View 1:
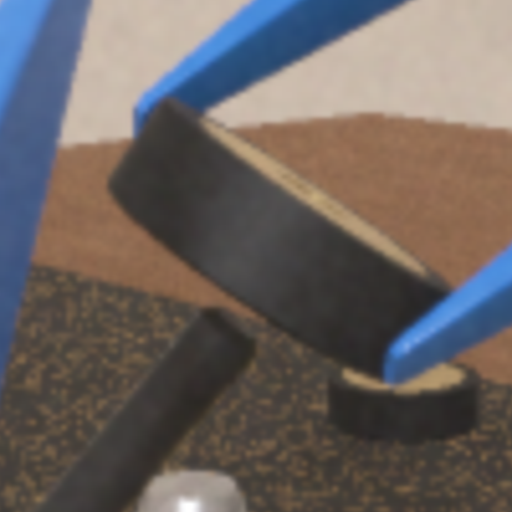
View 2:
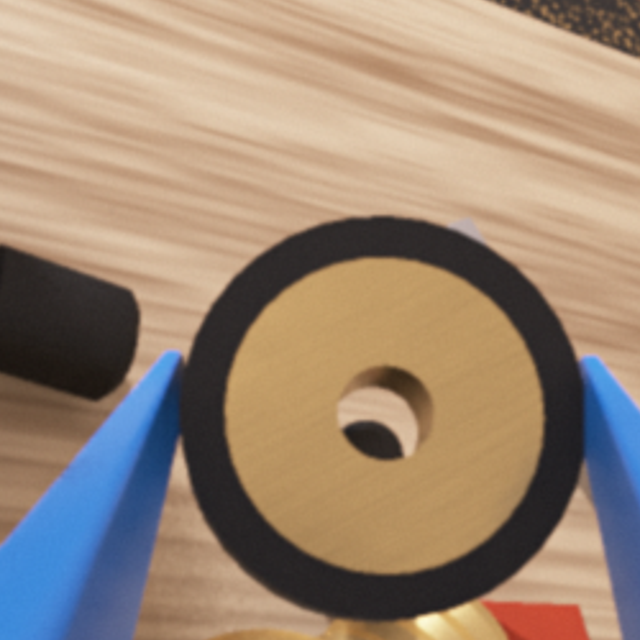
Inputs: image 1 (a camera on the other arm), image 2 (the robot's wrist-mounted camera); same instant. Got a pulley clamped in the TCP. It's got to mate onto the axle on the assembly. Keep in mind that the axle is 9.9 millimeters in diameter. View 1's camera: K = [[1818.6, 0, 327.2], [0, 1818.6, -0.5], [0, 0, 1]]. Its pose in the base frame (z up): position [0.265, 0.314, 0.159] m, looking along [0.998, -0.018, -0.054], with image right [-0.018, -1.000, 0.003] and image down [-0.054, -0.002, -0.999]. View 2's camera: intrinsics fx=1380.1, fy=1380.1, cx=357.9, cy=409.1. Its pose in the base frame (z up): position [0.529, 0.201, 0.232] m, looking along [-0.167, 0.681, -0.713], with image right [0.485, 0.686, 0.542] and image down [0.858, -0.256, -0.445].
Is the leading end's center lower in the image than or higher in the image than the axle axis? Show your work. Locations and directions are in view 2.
Leading end at [372, 431], axle at [366, 454]
Gap along the axis ≈ 5.5 mm
Pushed straight on, it lands at [373, 439]
Its miss has a component of 15.9 px toward the top of the picture
Scale that way ≈ 7.67 px/mm
Offset = 15.9 / 7.67 = 2.1 mm
=> higher
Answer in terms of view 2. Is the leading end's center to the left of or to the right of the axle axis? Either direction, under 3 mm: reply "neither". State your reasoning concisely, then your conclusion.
Leading end at [372, 431], axle at [366, 454]
Gap along the axis ≈ 5.5 mm
Pushed straight on, it lands at [373, 439]
Its miss has a component of 7.0 px to the right
Scale that way ≈ 7.76 px/mm
Offset = 7.0 / 7.76 = 0.9 mm
=> neither
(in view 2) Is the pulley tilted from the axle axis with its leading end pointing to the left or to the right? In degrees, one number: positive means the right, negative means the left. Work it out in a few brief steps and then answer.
Leading end at [372, 431]
10 mm back along its center line: [382, 418]
If it were straight, that would be at [372, 417]
The difference has a component of 9.4 px to the right
At about 8.48 px/mm, that's 9.4 / 8.48 = 1.1 mm
Its tail end leans asin(1.1 / 10) = 6° that way, so its leading end points to the left
=> -6
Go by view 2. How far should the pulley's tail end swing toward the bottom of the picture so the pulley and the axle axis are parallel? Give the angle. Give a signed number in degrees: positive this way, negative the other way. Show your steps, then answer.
Leading end at [372, 431]
10 mm back along its center line: [382, 418]
If it were straight, that would be at [372, 417]
The difference has a component of 1.0 px toward the bottom of the picture
At about 8.35 px/mm, that's 1.0 / 8.35 = 0.1 mm
Its tail end leans asin(0.1 / 10) = 1° that way, so its leading end points toward the top of the picture
=> -1
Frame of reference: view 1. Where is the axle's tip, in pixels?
[236, 321]
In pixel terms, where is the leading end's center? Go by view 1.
[252, 283]
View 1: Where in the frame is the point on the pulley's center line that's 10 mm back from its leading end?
[294, 220]
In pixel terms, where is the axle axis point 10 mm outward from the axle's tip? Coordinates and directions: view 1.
[284, 264]
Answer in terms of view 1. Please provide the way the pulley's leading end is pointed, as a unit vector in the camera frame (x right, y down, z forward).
[-0.56, 0.83, -0.03]
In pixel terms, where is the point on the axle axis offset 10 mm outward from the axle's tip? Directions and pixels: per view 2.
[365, 442]
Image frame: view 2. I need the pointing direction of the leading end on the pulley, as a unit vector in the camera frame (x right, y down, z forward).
[-0.10, 0.17, 0.98]
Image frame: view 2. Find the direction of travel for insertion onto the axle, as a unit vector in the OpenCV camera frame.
[0.01, 0.18, 0.98]
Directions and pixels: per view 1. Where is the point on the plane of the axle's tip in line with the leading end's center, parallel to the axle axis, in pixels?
[225, 315]
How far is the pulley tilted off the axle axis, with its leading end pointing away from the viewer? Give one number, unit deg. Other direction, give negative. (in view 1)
-3
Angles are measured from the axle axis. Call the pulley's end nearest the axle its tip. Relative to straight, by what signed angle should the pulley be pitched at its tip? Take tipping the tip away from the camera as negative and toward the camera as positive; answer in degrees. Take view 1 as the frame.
-3°
